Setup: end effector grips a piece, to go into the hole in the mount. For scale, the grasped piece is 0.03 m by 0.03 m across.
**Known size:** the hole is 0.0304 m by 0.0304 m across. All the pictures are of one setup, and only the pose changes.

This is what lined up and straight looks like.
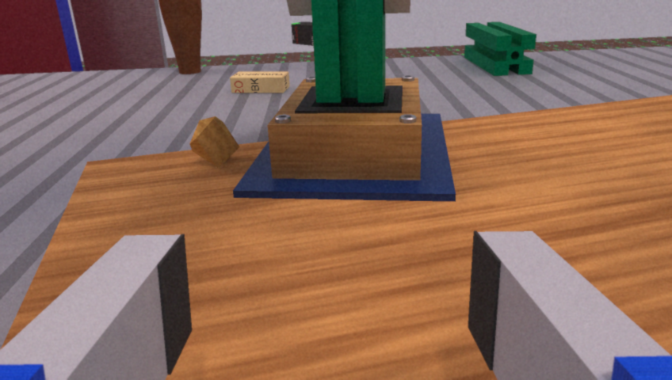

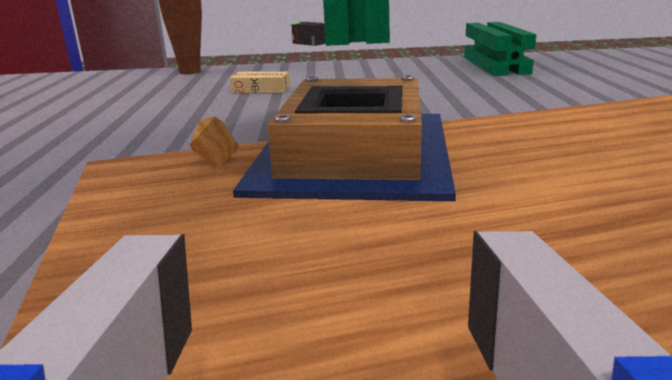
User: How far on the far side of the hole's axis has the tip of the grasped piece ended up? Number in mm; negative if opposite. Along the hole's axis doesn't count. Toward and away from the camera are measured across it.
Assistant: 20.5
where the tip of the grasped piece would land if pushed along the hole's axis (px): [359, 87]
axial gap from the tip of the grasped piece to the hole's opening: 23.1 mm

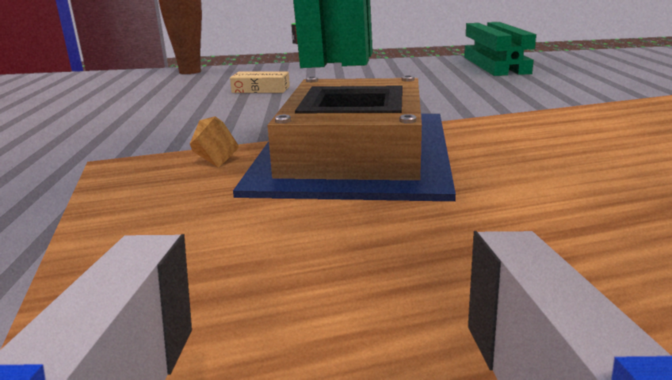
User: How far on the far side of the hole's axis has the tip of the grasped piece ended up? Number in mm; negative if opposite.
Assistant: 2.8
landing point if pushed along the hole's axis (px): [339, 96]
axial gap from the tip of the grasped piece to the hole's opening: 17.1 mm

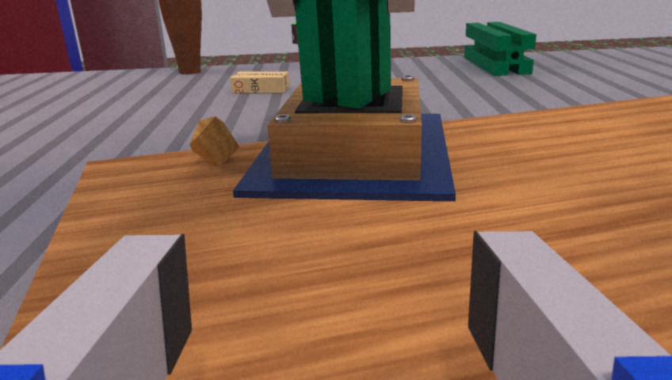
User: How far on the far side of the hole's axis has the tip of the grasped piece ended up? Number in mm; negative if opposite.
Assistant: -5.2
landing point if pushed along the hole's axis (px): [347, 100]
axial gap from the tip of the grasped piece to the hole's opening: 2.5 mm

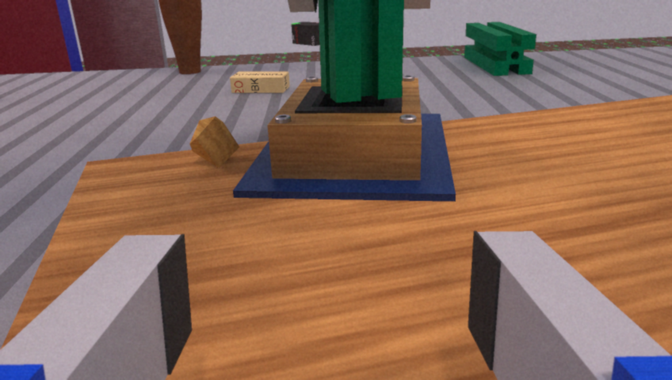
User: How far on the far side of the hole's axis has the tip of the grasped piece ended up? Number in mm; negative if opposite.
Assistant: -6.1
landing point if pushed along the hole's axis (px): [360, 100]
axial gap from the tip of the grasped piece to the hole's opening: 3.4 mm

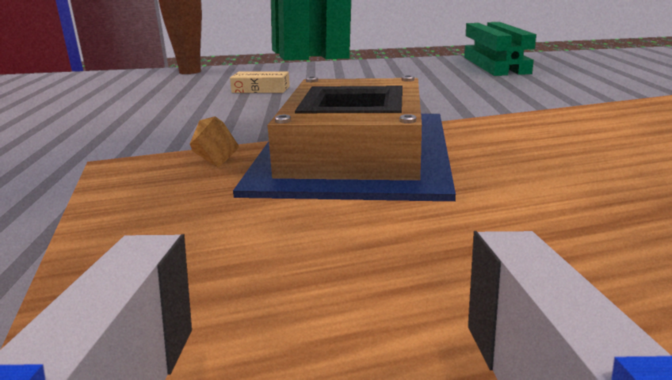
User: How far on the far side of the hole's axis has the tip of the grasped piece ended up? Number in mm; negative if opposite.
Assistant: 4.2
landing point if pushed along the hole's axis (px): [311, 96]
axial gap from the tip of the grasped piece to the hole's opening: 20.2 mm

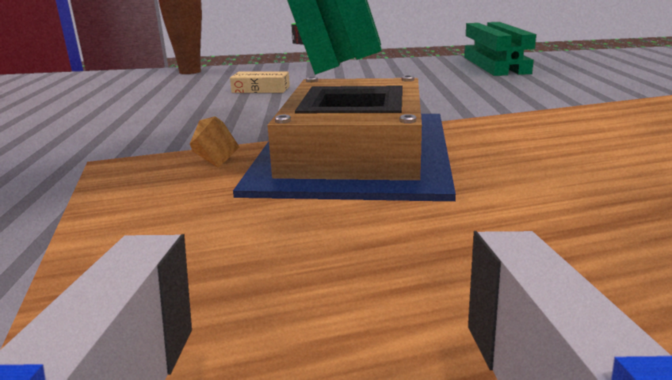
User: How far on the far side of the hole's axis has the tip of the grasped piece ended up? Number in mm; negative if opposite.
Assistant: -7.1
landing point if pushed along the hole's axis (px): [350, 101]
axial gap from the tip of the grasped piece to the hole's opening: 19.9 mm

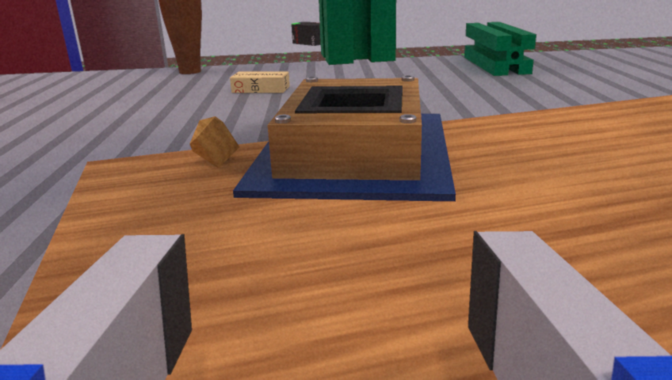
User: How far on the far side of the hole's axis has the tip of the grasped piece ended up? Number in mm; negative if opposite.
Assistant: 1.9
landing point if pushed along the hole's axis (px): [357, 96]
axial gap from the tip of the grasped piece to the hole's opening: 18.4 mm
